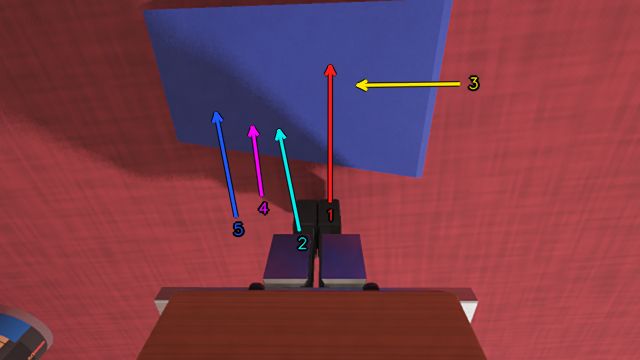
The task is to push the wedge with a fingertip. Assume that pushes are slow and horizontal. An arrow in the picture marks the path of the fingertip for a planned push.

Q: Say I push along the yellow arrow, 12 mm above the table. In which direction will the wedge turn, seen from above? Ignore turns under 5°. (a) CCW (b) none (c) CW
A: b
